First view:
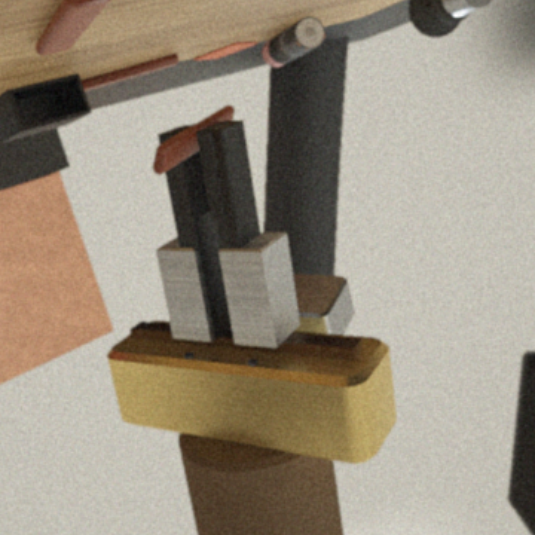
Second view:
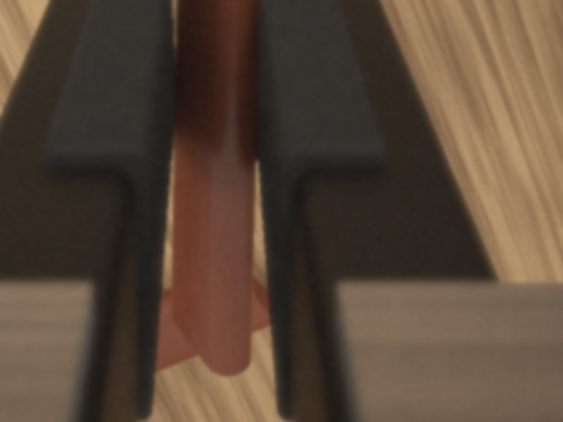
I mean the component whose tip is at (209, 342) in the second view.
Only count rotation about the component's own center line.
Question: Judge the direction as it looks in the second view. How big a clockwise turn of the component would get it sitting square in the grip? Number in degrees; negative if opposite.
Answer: 29

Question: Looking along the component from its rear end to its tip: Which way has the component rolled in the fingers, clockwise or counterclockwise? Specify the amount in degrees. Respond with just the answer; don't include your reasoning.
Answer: counterclockwise, 29 degrees

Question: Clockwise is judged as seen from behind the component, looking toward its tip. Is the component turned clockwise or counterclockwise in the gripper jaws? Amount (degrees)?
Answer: counterclockwise, 29 degrees

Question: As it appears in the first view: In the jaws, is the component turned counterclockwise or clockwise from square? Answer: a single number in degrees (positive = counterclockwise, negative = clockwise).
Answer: -29
